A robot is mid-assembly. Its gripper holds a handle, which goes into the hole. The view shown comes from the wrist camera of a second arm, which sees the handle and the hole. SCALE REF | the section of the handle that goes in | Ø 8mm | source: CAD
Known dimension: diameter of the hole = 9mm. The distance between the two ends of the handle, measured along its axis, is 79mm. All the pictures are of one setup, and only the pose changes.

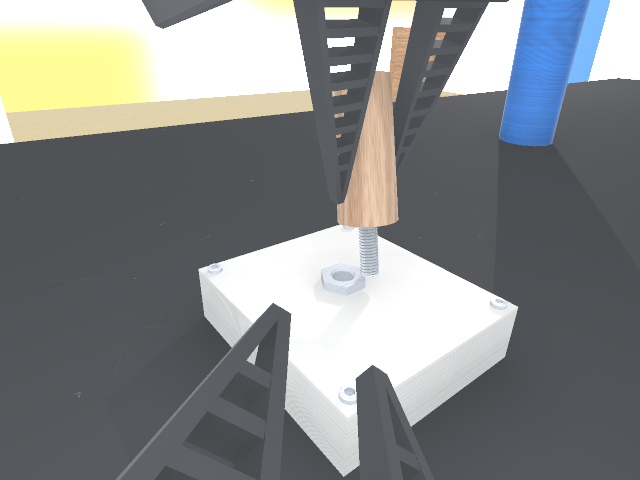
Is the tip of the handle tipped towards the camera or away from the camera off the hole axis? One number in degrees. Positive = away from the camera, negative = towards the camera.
-11
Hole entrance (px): (342, 274)
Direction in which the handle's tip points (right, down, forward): [0.06, 0.96, 0.27]
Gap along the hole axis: 1 mm

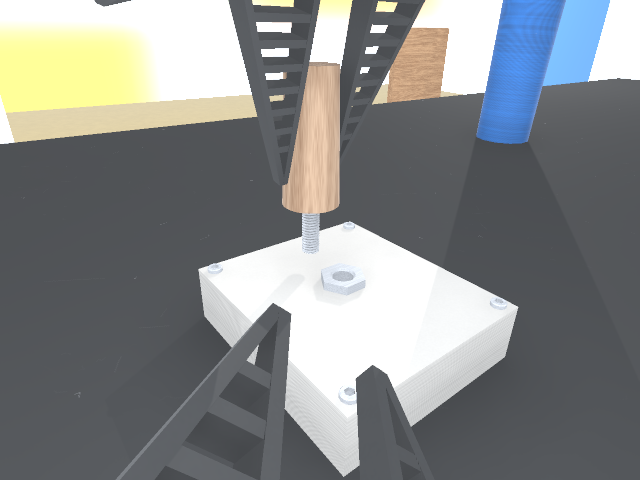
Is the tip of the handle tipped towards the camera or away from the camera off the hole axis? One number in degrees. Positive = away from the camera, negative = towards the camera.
0
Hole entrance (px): (342, 274)
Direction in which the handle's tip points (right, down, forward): [-0.02, 0.89, 0.45]
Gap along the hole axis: 3 mm

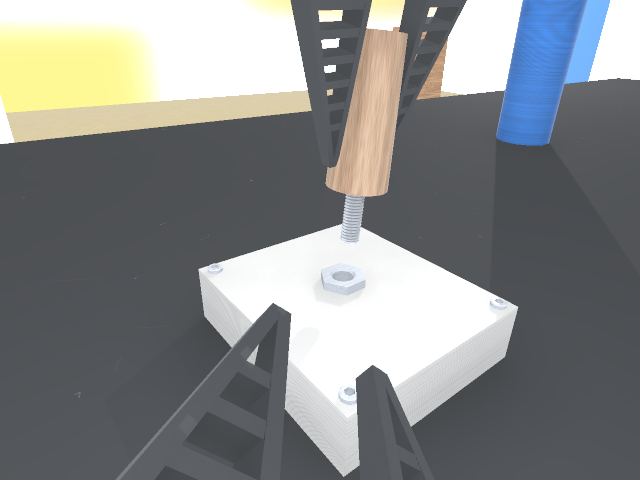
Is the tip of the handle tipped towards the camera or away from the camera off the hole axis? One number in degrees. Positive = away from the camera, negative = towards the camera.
-3
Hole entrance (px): (342, 274)
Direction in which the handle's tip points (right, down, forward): [-0.10, 0.91, 0.40]
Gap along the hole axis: 15 mm

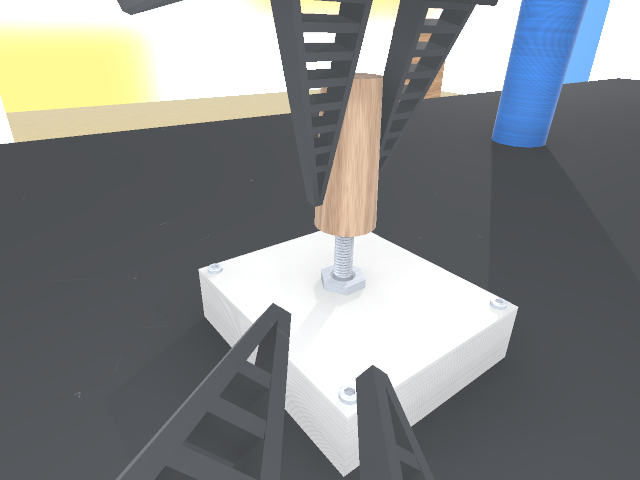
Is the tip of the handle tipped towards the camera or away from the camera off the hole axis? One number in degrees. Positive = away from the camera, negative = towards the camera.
0
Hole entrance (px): (342, 274)
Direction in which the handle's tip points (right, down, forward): [-0.02, 0.89, 0.45]
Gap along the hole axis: 1 mm

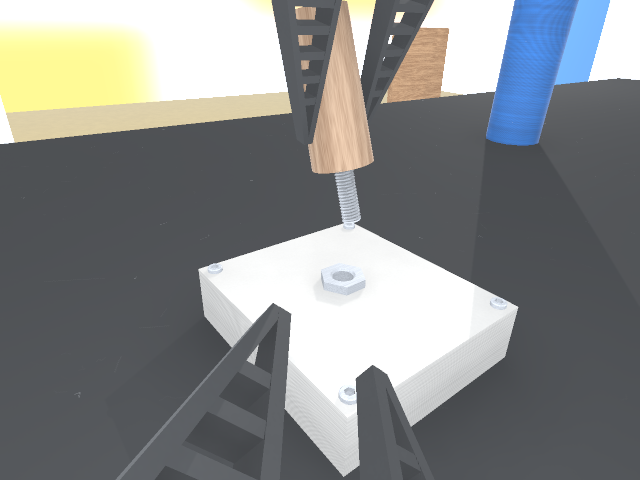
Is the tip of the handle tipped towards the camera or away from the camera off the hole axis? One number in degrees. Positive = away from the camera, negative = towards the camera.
-5
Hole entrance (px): (342, 274)
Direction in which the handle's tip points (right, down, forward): [0.17, 0.92, 0.35]
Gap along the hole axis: 23 mm
